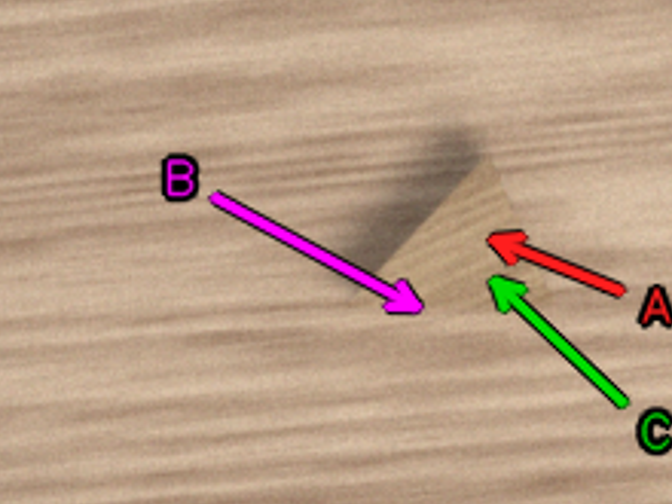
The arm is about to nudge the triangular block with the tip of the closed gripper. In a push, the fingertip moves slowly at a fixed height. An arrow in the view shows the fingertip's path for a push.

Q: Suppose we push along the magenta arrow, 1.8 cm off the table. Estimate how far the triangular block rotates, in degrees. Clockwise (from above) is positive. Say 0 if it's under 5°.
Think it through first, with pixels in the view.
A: The push goes from [215, 198] to [416, 307].
In the view, it goes mostly right.
The center of mass is at [465, 254].
The push's line passes below the center of mass.
Pushing right, below the center of mass, turns it counterclockwise.
Answer: -48
